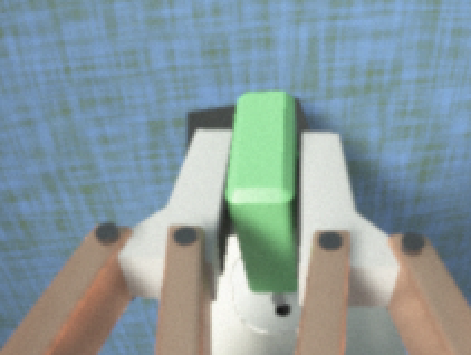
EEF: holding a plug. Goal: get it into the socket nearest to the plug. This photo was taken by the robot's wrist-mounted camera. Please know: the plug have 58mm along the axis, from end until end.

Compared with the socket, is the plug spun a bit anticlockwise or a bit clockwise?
clockwise
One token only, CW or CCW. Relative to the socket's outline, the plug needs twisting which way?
CCW
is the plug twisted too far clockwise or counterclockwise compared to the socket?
clockwise
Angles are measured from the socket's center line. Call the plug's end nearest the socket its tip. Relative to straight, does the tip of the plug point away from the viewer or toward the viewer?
away
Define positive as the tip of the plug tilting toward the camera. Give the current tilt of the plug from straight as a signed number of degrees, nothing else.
-7.1
